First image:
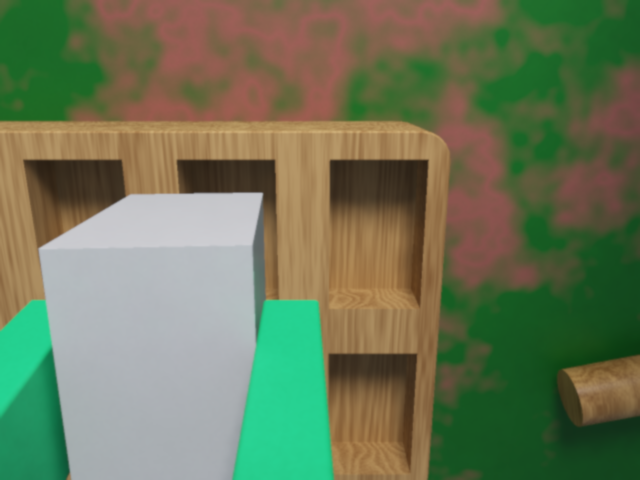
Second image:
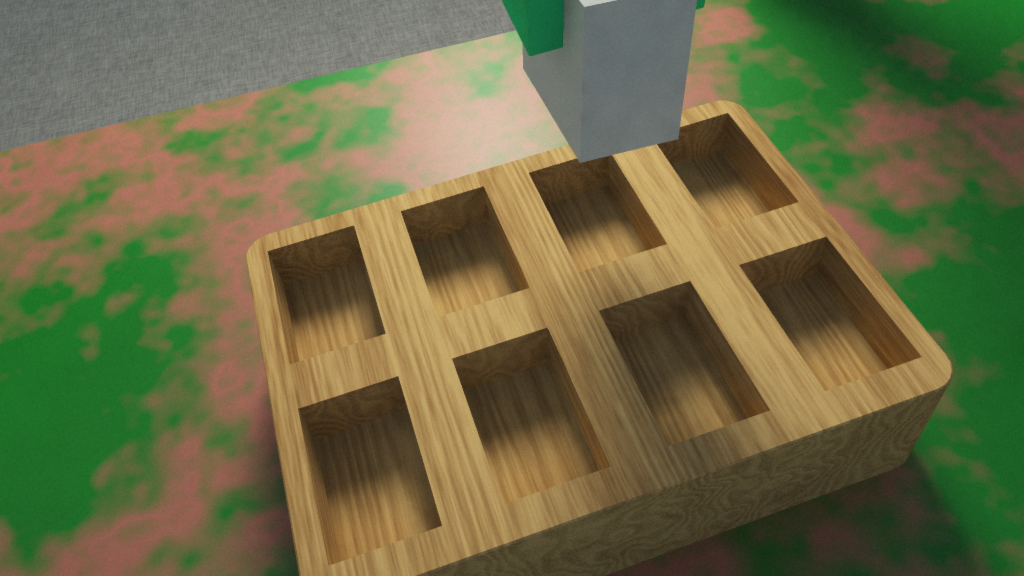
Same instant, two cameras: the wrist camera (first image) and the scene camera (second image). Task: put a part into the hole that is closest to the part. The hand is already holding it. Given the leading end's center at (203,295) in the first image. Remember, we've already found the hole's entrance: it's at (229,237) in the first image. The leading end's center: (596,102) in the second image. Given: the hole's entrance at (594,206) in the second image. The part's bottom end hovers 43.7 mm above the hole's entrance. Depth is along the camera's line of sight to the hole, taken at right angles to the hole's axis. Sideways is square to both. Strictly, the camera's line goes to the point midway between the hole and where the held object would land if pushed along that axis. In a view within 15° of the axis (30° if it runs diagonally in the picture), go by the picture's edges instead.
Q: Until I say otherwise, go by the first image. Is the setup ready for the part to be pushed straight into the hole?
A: Not yet. Tilt the part's tail end 3° left and 4° away from the camera, pivoting on its leading end. Shift the part 0.002 m left and 0.001 m toward the camera. Then push it straight in.

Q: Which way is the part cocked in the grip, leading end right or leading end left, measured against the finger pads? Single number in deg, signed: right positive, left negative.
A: -4
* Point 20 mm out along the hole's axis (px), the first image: (217,257)
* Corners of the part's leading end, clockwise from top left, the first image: (130,194), (262,192), (268,384), (148,389)
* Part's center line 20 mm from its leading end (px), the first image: (189,330)
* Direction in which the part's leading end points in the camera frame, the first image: [-0.07, -0.25, 0.96]
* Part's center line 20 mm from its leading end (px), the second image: (599,40)
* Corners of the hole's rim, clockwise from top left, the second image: (528,172), (608,148), (667,244), (579,272)
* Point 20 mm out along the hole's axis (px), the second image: (593,161)
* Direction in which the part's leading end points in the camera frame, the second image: [0.04, 0.67, 0.74]
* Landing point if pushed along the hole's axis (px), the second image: (599,208)
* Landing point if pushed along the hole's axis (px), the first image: (233,241)
